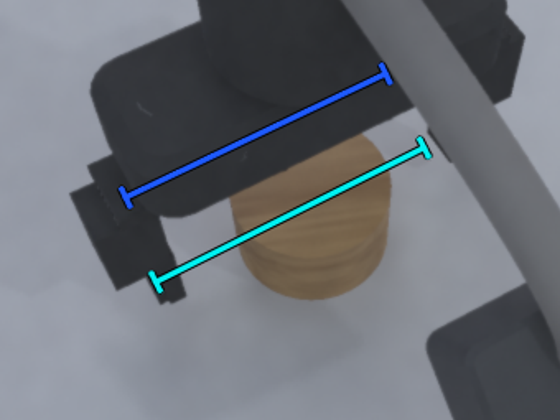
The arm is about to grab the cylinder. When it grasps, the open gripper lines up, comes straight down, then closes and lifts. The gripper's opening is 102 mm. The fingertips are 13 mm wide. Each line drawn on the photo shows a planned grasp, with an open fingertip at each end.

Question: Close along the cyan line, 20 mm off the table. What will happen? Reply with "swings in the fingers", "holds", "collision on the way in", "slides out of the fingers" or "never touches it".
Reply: holds
